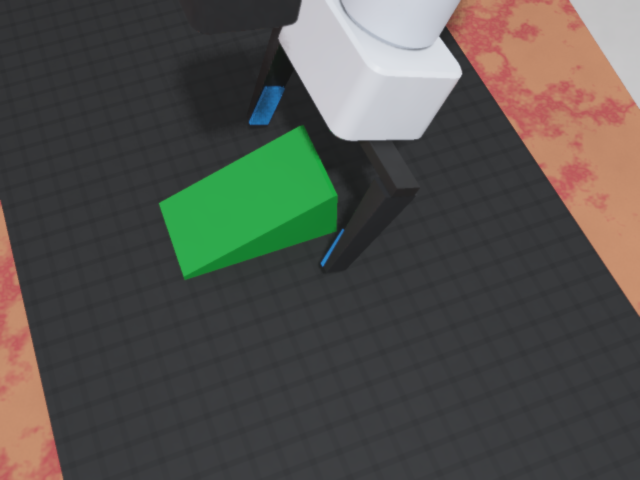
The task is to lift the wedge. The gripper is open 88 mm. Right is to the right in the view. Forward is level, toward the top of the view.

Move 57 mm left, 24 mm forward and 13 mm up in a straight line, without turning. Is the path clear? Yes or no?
No
